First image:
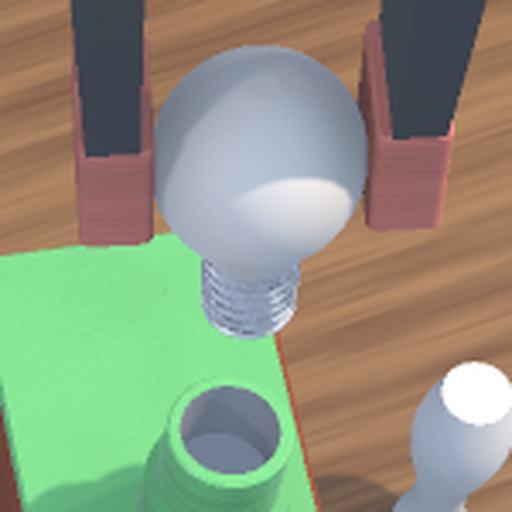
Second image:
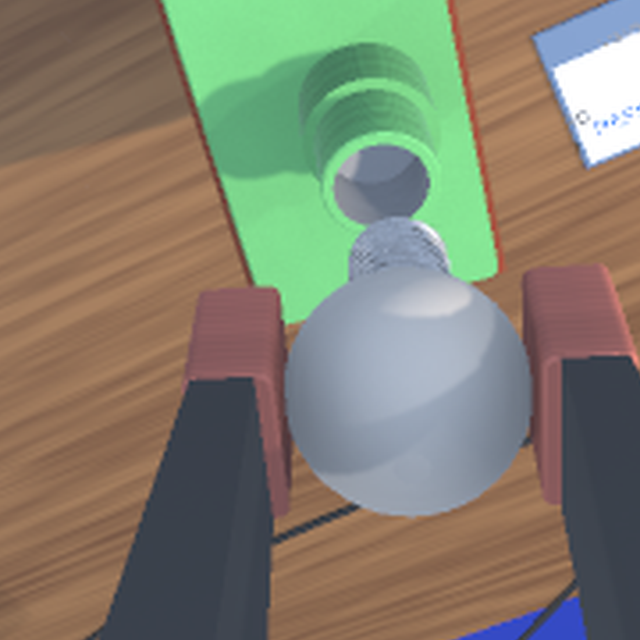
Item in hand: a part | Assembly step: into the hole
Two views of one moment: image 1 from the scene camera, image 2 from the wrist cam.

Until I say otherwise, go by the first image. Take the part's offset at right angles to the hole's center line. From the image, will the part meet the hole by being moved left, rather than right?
No

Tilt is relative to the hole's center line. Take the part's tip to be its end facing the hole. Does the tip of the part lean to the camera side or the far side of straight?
It leans to the camera side, by 3°.

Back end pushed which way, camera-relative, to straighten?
Toward the camera.

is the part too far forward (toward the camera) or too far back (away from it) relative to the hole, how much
too far back, 4.7 mm

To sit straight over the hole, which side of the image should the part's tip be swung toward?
Left
